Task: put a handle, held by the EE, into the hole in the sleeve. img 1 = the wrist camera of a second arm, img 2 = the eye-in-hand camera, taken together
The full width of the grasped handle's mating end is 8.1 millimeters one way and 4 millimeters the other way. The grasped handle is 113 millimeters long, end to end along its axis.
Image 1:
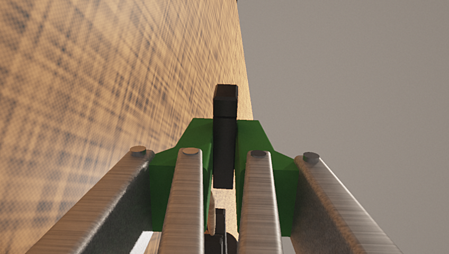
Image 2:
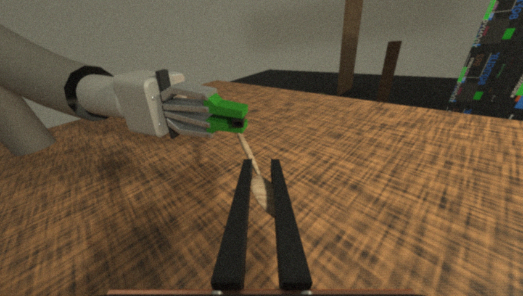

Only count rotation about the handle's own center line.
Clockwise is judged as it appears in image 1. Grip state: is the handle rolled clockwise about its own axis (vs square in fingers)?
No
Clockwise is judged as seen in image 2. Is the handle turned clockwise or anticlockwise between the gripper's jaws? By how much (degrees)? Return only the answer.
Clockwise, 32°
